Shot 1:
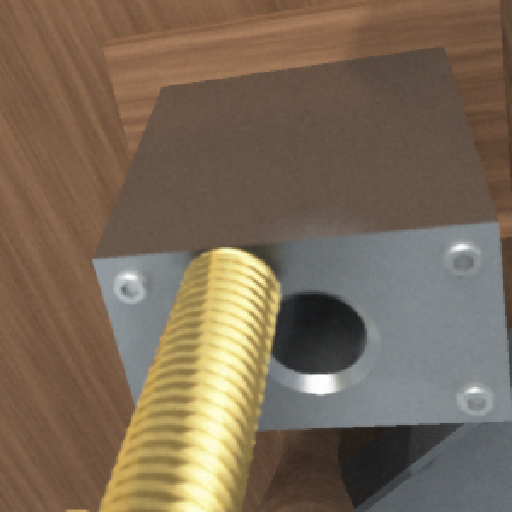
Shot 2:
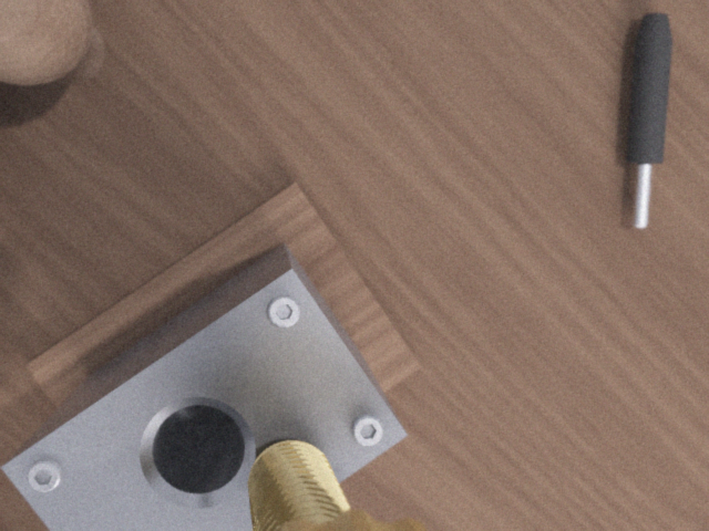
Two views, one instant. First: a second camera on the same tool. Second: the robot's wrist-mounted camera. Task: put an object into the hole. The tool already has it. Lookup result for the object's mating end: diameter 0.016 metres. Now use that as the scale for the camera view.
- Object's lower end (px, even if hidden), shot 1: [231, 288]
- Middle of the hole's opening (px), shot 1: [314, 343]
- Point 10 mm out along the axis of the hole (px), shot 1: [313, 385]
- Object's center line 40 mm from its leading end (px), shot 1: [180, 477]
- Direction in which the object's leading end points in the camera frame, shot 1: [0.24, -0.44, 0.87]
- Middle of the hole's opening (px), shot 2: [198, 453]
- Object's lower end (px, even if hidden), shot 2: [290, 480]
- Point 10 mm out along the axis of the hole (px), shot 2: [193, 471]
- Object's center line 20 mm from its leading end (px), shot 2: [301, 523]
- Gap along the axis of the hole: 2.2 mm
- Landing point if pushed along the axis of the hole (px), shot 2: [290, 476]
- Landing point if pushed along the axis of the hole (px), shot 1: [232, 280]

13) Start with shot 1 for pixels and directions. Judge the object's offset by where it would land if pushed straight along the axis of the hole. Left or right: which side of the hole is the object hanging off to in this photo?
left

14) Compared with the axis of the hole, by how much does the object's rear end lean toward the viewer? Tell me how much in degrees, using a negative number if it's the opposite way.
1

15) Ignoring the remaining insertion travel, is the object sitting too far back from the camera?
No.

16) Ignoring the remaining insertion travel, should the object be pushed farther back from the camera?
Yes.
